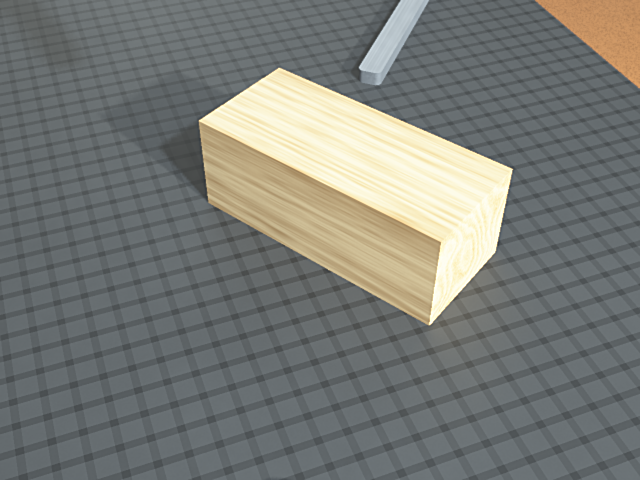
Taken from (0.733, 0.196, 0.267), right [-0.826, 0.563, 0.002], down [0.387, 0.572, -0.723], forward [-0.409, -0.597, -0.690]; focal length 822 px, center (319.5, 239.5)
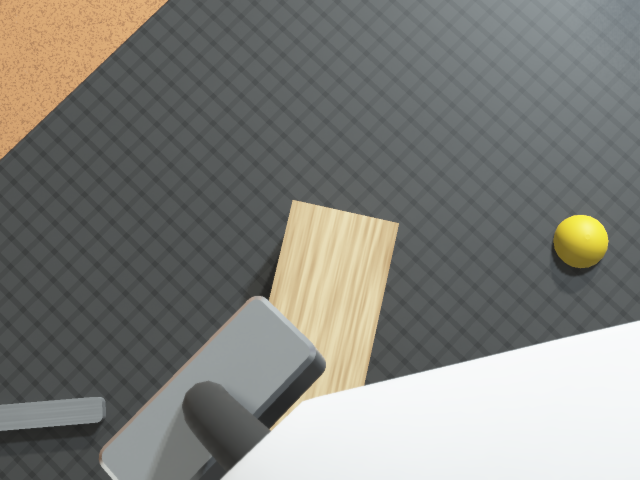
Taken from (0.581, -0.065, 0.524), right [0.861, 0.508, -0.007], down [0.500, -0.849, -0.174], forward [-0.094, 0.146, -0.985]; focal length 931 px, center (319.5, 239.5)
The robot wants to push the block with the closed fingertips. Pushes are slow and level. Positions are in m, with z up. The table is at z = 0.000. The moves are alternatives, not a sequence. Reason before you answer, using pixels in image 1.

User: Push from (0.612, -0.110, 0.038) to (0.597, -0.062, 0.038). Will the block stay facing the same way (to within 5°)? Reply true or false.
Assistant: Center of mass: (348, 187)
Path: (165, 122) to (245, 162)
Looking along the push, its line passes 0.028 m right of the center of mass.
Pushing on the right turns it counterclockwise.
Answer: false

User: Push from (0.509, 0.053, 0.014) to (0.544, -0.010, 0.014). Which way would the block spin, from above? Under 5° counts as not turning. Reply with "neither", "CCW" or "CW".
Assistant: Center of mass: (348, 187)
Path: (562, 274) to (406, 224)
The line of the push goes through the center of mass.
That leaves almost no lever to turn it.
Answer: neither

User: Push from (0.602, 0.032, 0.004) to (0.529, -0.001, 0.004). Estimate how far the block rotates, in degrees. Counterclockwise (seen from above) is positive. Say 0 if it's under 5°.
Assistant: Center of mass: (348, 187)
Path: (357, 353) to (442, 236)
Looking along the push, its line passes 0.043 m right of the center of mass.
Pushing on the right turns it counterclockwise.
Answer: 43

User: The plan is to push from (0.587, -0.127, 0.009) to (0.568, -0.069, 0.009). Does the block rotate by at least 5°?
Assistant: Center of mass: (348, 187)
Path: (202, 136) to (292, 182)
Looking along the push, its line passes 0.001 m left of the center of mass.
That leaves almost no lever to turn it.
Answer: No

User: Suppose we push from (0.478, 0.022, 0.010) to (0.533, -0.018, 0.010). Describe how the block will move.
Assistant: Center of mass: (348, 187)
Path: (558, 213) to (413, 209)
Looking along the push, its line passes 0.002 m right of the center of mass.
The fingertip meets that side 54° from head-on, so it slides along it, and the force ends up left of the center of mass.
That turns it clockwise.
Answer: It slides, and turns clockwise by about 15° (seen from above).

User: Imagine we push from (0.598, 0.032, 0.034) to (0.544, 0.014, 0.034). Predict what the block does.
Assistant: Center of mass: (348, 187)
Path: (367, 299) to (447, 219)
Looking along the push, its line passes 0.052 m right of the center of mass.
Pushing on the right turns it counterclockwise.
Answer: It slides, and turns counterclockwise by about 25° (seen from above).

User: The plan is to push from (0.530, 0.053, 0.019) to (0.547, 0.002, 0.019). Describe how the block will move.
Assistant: Center of mass: (348, 187)
Path: (529, 288) to (419, 232)
The line of the push goes through the center of mass.
That leaves almost no lever to turn it.
Answer: It slides along with almost no turn.
